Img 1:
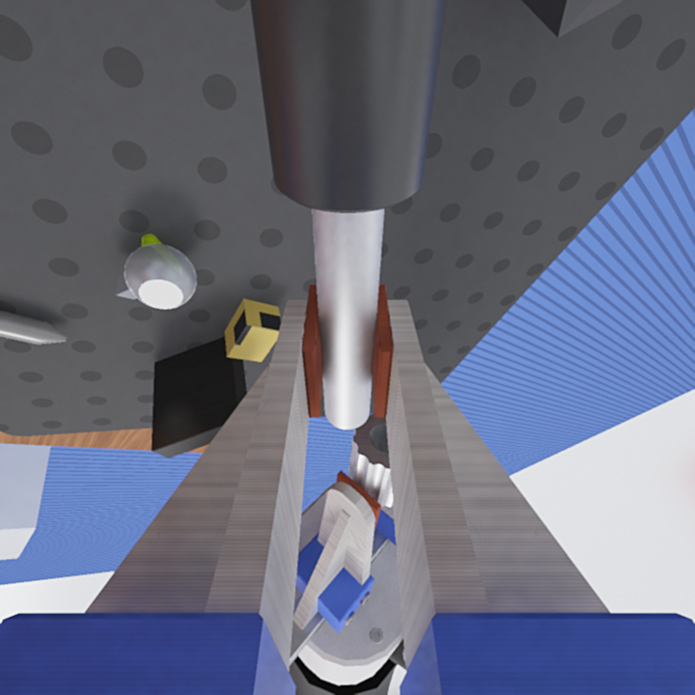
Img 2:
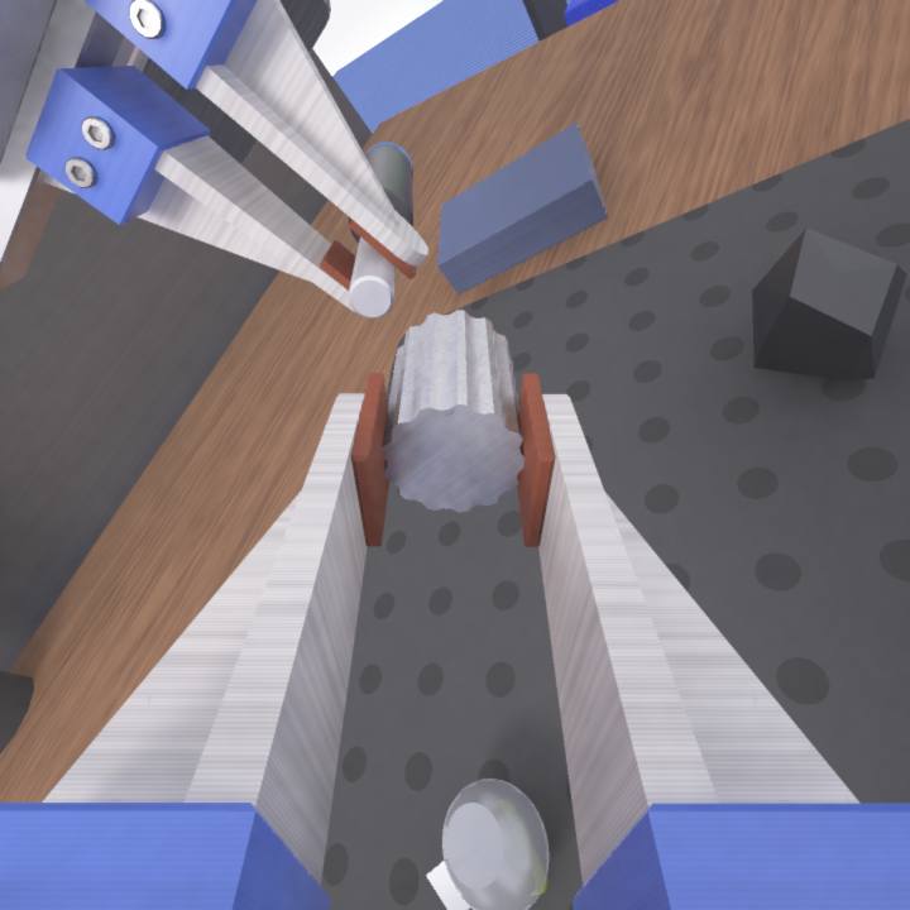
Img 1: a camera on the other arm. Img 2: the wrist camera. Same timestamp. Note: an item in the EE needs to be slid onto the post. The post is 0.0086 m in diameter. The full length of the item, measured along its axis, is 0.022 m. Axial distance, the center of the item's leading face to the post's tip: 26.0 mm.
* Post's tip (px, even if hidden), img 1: (347, 411)
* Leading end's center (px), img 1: (386, 437)
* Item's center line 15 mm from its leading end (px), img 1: (379, 466)
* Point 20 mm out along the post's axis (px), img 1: (347, 461)
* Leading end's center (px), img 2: (454, 363)
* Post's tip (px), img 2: (371, 299)
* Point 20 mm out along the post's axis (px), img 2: (364, 352)
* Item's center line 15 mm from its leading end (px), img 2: (453, 424)
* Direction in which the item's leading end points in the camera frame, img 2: [0.00, -0.67, 0.75]
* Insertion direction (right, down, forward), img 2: [-0.07, -0.65, 0.76]
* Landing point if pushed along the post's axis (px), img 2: (445, 292)
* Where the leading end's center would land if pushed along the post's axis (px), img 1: (395, 373)
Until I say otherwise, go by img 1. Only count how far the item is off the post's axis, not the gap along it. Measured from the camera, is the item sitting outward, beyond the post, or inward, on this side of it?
Outward
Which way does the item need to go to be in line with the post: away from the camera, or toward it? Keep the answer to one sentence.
It needs to go toward the camera.
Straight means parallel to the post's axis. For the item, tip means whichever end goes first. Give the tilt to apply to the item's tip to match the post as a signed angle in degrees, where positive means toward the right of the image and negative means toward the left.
-3°
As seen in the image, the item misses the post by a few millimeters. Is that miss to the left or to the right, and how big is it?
To the right, 9.2 mm
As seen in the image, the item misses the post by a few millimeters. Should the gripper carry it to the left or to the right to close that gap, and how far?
To the left, 9.2 mm
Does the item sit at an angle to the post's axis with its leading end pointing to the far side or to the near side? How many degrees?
2 degrees to the far side
